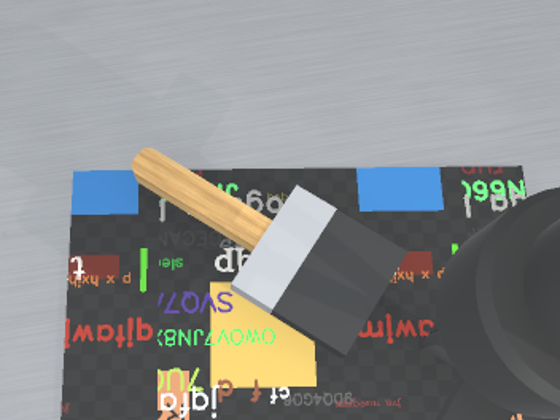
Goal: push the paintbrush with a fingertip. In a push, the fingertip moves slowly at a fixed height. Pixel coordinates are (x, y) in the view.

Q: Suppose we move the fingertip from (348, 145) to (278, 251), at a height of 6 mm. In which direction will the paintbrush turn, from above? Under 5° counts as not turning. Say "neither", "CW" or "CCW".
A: neither
